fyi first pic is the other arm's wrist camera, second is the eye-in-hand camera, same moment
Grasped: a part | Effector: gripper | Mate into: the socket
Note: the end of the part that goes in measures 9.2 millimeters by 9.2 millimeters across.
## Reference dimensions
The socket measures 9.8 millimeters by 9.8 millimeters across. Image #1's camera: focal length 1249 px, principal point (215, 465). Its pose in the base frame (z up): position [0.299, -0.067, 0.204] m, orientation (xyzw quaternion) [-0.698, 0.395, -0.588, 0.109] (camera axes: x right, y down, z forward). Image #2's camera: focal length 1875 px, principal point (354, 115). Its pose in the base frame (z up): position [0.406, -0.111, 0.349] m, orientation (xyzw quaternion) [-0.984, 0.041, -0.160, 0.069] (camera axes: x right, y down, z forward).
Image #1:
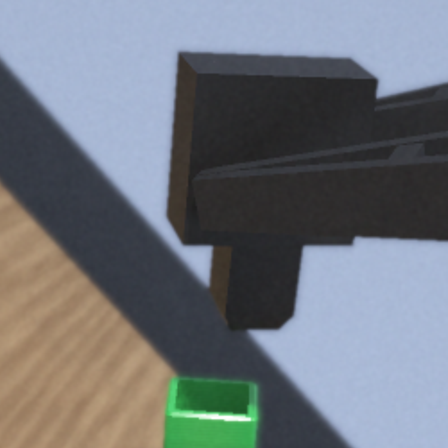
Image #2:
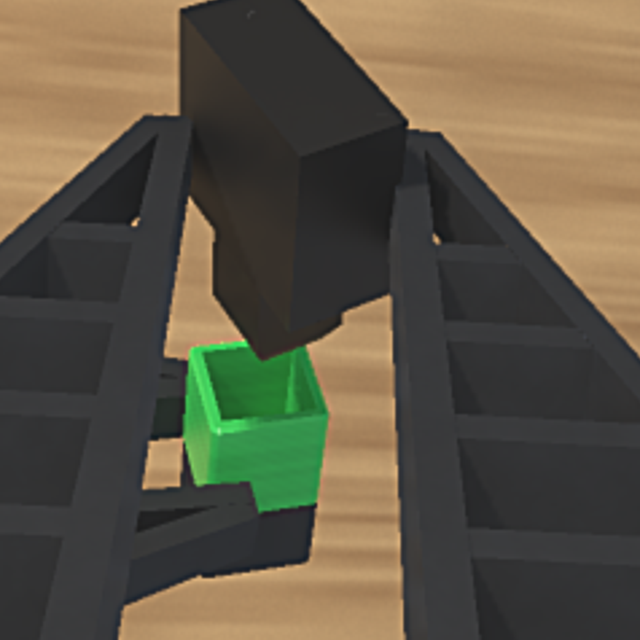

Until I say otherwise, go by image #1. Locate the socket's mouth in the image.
(212, 396)
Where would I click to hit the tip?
(248, 320)
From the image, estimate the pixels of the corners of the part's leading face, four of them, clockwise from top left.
(218, 310), (265, 309), (279, 330), (230, 331)
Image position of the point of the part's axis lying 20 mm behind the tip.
(265, 171)
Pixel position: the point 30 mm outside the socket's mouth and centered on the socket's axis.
(227, 177)
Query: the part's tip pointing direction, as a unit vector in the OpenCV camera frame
[-0.09, 0.86, 0.51]
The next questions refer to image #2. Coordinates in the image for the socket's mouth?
(258, 380)
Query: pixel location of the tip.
(275, 327)
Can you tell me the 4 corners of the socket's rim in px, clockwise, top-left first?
(201, 351), (293, 340), (317, 409), (221, 421)
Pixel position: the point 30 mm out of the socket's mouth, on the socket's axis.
(281, 153)
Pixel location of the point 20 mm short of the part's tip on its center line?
(284, 174)
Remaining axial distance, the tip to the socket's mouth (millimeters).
11.4 mm
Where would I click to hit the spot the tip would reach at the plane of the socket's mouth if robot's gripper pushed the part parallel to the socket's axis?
(266, 409)
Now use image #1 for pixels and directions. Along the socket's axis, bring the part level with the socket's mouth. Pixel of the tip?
(242, 398)
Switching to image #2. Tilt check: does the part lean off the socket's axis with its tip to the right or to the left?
Right
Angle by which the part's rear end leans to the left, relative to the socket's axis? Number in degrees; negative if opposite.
2
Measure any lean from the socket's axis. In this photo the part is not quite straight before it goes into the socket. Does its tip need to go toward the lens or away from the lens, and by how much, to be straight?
Toward the lens, 2°
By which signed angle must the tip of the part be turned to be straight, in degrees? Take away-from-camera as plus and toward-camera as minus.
-2°
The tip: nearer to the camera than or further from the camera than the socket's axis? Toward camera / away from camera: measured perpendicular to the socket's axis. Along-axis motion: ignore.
Nearer
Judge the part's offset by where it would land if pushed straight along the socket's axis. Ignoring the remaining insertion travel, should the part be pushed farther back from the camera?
Yes.
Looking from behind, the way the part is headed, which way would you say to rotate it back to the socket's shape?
Clockwise.
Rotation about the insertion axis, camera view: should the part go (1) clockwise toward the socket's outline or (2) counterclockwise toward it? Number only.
1
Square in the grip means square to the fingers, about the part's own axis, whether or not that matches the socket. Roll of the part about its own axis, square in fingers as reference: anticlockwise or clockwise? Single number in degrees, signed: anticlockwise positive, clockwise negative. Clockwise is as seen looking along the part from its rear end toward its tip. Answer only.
31
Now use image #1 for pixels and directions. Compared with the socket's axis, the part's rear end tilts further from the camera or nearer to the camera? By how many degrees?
3° nearer
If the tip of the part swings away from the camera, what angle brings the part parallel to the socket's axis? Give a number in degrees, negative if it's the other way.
-3
